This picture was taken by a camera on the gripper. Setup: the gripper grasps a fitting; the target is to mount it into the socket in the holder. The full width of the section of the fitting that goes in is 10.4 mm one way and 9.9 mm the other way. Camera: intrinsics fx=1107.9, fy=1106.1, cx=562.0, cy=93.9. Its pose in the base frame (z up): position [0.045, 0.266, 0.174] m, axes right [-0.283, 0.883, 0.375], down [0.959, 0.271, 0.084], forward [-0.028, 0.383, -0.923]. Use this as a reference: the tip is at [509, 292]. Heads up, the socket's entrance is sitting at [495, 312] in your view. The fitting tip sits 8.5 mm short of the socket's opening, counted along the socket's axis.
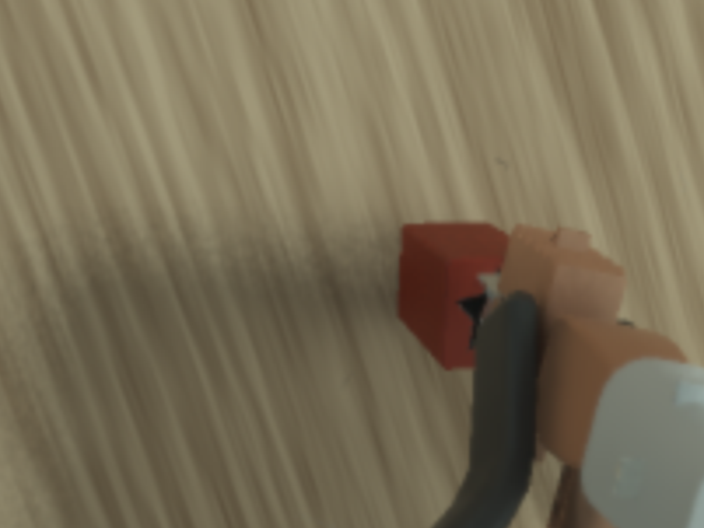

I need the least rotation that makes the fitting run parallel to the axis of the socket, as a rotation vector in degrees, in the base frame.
[-4, -2, 0]
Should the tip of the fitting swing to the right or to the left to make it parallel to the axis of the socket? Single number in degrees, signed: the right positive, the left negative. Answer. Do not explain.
-4
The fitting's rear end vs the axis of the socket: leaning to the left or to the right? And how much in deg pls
left, 4 deg
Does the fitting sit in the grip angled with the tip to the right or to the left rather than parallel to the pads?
right
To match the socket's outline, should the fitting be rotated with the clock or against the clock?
against
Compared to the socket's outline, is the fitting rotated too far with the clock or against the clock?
with
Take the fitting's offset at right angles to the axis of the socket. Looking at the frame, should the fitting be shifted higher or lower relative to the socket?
Lower
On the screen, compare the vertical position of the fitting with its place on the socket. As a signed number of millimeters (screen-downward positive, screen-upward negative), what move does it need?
+5.1 mm
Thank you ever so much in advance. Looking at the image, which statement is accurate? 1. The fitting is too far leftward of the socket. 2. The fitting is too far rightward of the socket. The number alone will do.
1
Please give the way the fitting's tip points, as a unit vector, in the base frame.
[-0.03, 0.07, -1.00]
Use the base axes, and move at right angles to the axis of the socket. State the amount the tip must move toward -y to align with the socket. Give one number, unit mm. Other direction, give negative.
-2.4
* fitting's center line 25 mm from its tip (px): [569, 352]
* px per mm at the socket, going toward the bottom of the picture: 7.0
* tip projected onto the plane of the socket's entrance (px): [489, 277]
